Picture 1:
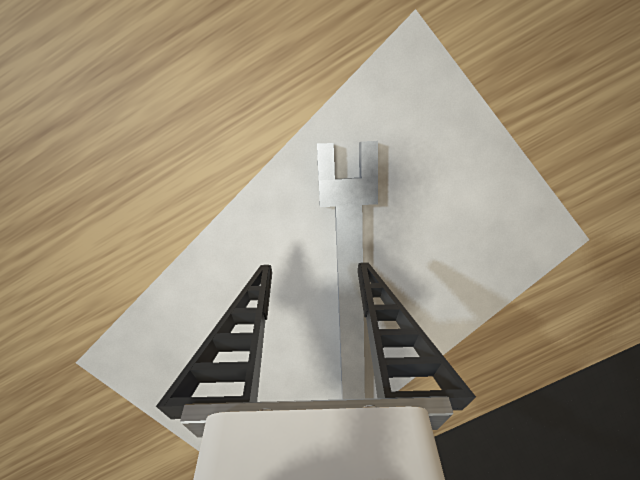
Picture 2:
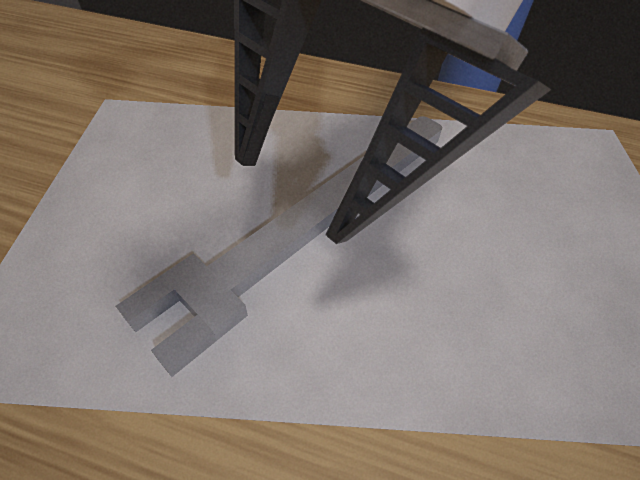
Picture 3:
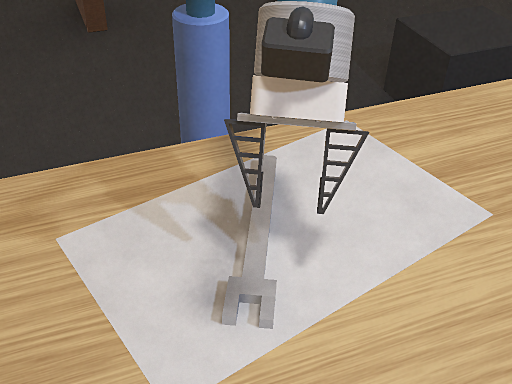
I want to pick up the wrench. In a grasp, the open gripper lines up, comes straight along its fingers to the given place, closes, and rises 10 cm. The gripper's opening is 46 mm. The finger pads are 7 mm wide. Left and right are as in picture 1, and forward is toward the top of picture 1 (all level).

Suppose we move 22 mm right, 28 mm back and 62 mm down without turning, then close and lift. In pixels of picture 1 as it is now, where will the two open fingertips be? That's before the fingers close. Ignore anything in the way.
(313, 275) and (373, 274)

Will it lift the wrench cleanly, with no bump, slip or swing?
Yes.

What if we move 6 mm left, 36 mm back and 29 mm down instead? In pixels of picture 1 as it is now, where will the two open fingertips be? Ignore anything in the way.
(270, 304) and (340, 303)

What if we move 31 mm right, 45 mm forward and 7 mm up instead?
(330, 183) and (426, 181)
